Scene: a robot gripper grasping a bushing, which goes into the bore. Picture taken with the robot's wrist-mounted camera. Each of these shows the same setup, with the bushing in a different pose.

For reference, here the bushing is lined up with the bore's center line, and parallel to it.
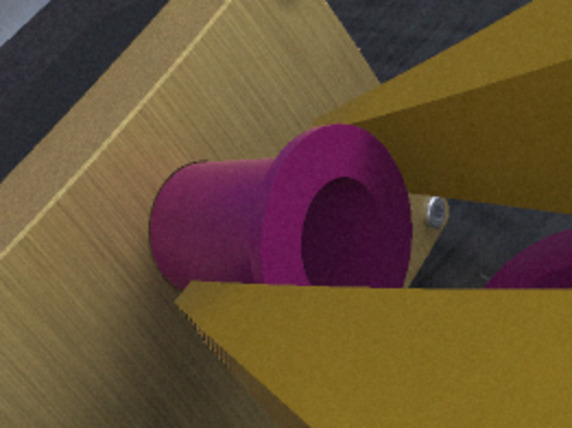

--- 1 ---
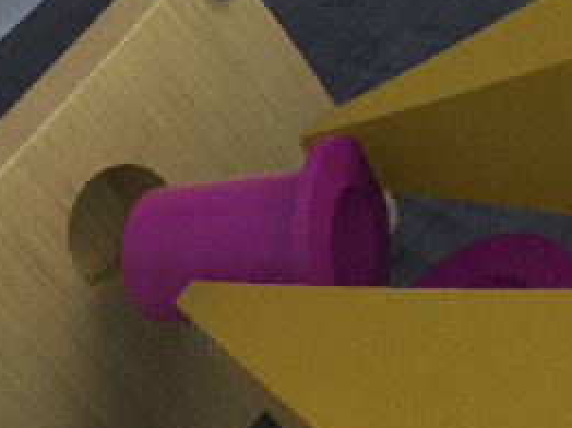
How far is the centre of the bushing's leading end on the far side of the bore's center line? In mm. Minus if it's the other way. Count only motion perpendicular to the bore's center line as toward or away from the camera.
3
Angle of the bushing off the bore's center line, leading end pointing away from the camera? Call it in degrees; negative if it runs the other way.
-20
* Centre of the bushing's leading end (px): (164, 255)
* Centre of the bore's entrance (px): (127, 231)

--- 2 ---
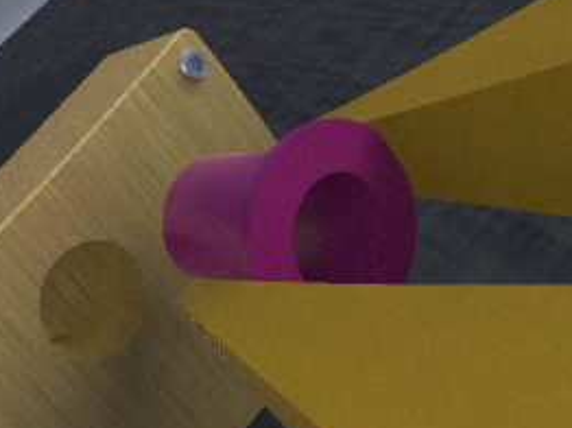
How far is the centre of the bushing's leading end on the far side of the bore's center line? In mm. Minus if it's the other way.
10
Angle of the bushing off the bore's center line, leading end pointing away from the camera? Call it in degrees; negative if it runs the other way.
6
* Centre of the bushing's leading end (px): (218, 219)
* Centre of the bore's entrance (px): (95, 301)

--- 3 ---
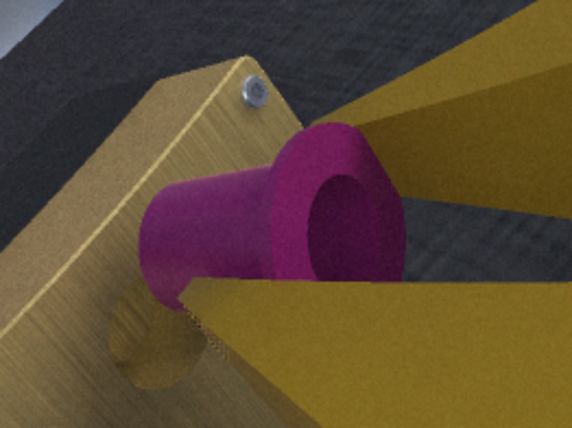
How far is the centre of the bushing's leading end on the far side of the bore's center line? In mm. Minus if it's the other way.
-6
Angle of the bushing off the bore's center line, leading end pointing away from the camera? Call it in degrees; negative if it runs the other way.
-4
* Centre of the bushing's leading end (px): (190, 246)
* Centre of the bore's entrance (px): (161, 329)

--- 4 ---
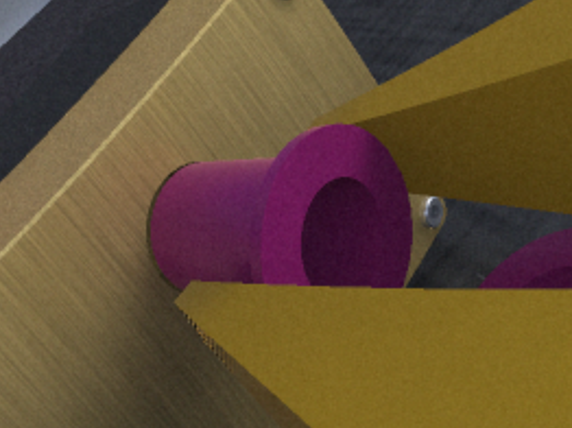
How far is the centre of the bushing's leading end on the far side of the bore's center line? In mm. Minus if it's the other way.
0
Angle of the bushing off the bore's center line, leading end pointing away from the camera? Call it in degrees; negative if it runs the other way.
0
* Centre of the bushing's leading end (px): (205, 228)
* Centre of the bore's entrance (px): (201, 228)

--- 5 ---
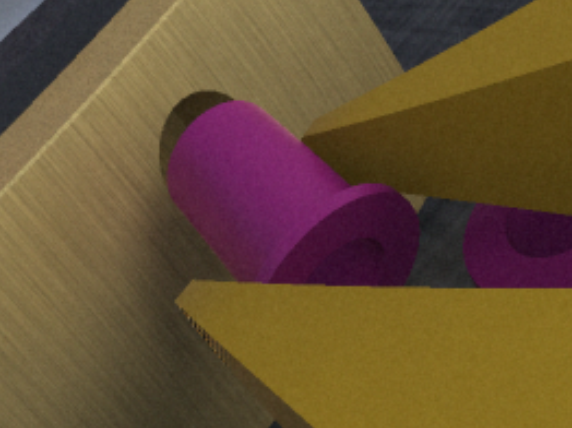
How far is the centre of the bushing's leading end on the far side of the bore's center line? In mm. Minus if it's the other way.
-2
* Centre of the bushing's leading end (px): (223, 160)
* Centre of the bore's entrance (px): (212, 155)

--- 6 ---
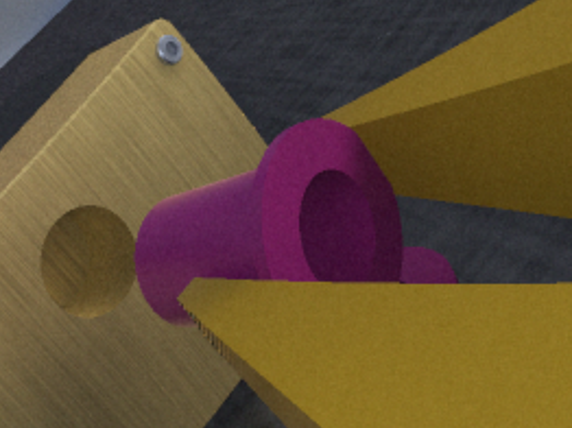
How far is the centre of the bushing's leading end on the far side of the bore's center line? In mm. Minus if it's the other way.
2
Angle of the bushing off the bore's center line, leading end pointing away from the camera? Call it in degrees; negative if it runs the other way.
-3
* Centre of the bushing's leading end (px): (187, 260)
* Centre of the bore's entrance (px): (90, 261)

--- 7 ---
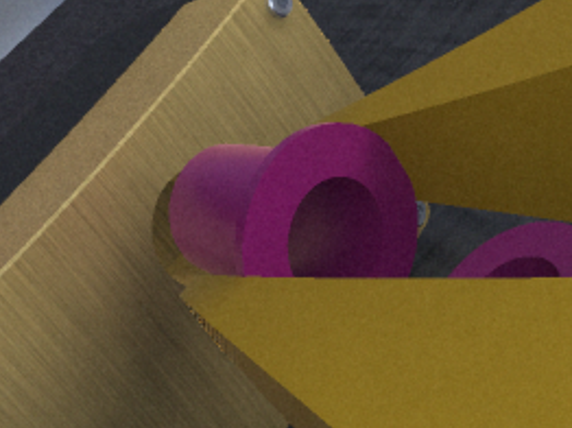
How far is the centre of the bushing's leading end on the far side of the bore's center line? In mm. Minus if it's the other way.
-4
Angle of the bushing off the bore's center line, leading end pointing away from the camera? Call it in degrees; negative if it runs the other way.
9
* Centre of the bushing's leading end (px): (226, 209)
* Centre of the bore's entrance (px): (201, 226)
